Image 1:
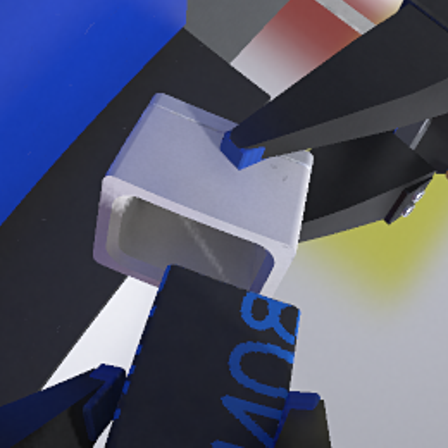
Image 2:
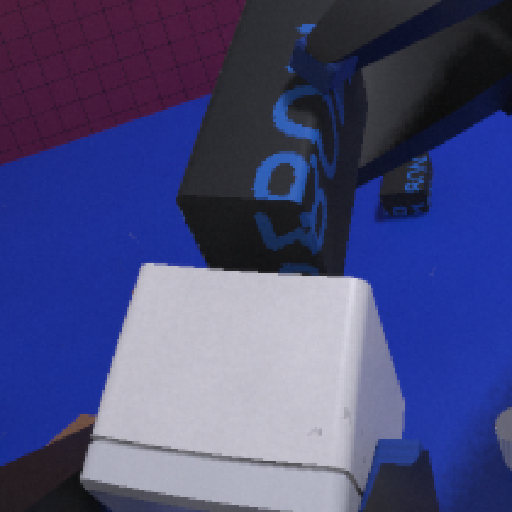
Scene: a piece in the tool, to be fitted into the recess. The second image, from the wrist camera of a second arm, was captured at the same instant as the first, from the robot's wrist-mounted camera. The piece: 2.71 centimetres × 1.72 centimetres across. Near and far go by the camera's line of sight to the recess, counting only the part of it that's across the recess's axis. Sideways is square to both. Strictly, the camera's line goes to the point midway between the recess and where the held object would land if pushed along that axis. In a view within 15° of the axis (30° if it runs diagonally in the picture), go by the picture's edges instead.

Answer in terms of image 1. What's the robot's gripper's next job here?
Shift the piece 10.7 mm to the left and 2.3 mm toward the viewer. Then push it straight in.

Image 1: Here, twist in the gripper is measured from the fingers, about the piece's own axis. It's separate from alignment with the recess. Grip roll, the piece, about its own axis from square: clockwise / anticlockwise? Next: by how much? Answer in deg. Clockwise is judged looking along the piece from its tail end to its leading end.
24° clockwise

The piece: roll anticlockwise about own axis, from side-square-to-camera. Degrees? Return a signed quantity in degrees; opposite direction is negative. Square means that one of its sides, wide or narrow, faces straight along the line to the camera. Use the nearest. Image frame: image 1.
-5
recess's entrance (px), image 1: (185, 257)
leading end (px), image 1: (226, 306)
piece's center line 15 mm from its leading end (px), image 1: (210, 369)
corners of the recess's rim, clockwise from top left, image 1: (123, 198), (268, 254), (242, 306), (113, 257)
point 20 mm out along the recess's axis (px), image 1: (158, 336)
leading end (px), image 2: (260, 264)
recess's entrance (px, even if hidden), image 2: (283, 347)
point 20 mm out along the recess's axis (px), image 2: (304, 232)
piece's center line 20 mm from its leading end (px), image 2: (285, 152)
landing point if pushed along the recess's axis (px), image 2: (250, 308)
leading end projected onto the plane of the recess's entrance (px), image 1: (233, 280)

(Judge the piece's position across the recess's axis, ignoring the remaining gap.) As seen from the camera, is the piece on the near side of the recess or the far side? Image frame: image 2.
near

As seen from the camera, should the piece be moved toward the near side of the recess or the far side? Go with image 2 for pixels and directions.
far
